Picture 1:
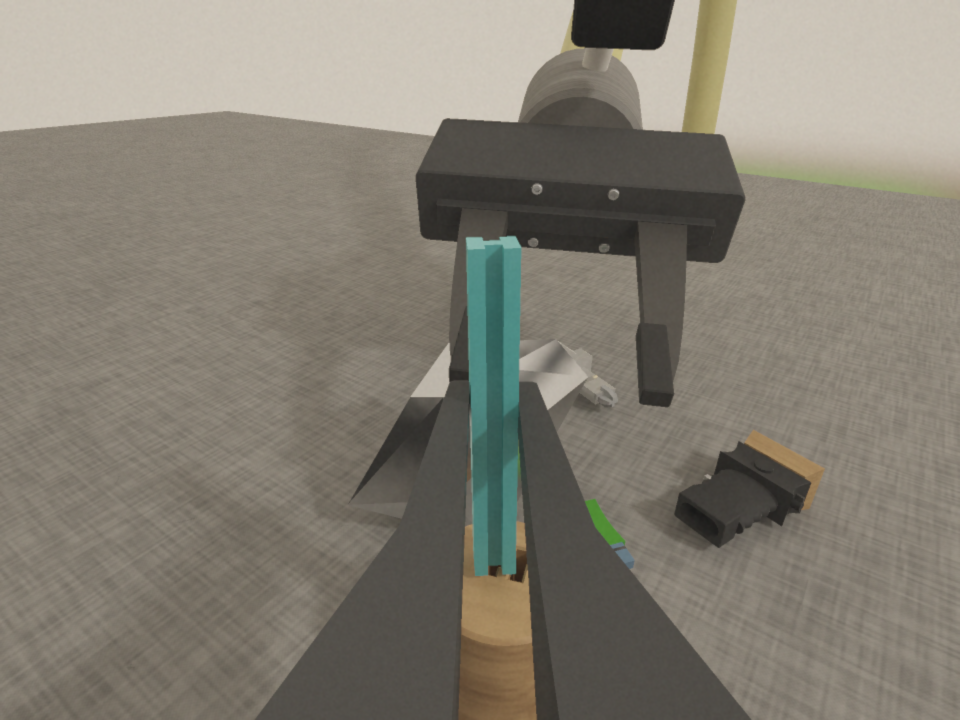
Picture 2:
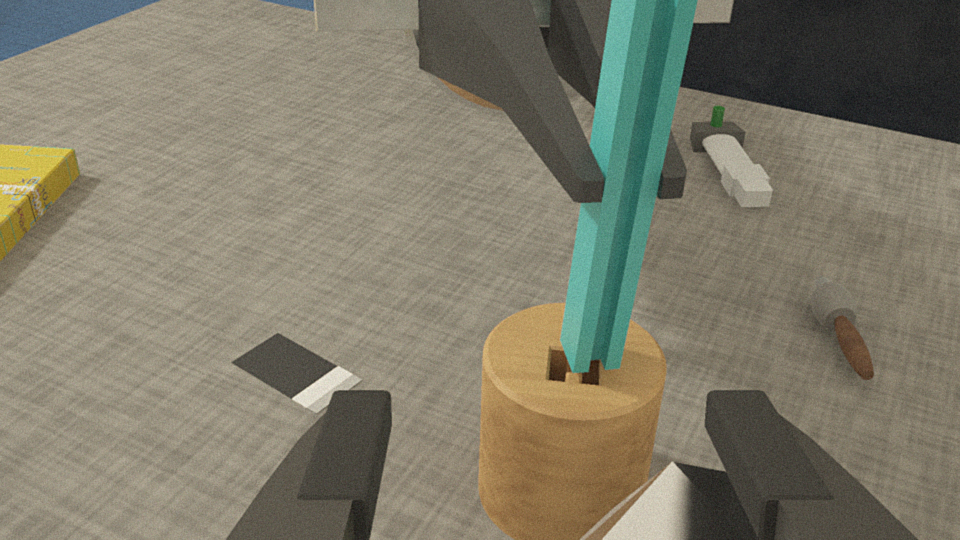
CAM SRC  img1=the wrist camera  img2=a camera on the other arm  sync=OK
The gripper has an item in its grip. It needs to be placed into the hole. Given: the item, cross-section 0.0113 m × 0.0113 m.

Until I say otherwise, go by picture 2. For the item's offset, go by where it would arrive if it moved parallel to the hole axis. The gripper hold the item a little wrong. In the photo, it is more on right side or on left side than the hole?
Right side
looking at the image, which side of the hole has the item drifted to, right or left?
right
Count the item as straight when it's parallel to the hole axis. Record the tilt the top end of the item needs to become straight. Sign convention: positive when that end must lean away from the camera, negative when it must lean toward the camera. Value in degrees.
4°
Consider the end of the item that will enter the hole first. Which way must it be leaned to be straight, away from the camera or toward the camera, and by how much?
Toward the camera, 4°
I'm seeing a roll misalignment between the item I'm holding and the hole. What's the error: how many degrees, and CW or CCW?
19° CCW
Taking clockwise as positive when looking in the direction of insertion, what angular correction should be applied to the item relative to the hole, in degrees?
19°
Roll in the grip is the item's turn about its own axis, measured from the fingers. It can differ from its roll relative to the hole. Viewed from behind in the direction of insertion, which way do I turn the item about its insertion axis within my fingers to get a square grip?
Clockwise
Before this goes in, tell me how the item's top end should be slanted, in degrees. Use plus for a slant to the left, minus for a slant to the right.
+3°
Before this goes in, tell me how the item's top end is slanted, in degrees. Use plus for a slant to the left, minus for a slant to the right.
-3°
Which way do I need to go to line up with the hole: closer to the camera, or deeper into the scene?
Closer to the camera.
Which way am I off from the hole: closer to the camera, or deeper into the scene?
Deeper into the scene.
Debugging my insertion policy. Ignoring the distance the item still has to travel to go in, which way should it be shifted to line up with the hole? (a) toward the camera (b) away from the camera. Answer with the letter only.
a
